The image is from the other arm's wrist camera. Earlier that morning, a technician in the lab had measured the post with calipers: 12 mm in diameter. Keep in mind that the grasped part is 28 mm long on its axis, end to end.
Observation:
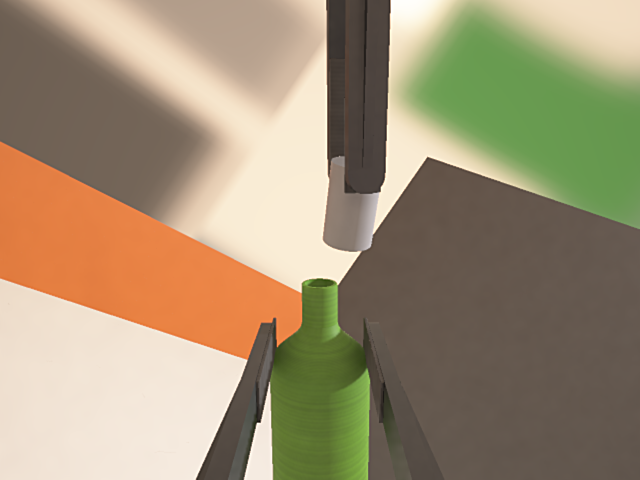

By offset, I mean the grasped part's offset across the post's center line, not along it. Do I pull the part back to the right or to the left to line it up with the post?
left

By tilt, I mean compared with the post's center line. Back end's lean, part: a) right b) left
a

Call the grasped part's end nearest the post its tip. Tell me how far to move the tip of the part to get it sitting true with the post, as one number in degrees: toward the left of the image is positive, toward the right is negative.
-6°

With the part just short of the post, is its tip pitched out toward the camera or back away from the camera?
Back away from the camera

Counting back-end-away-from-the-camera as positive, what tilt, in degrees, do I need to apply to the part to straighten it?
12 degrees

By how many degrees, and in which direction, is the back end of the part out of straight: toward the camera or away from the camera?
12°, toward the camera

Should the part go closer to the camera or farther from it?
Closer
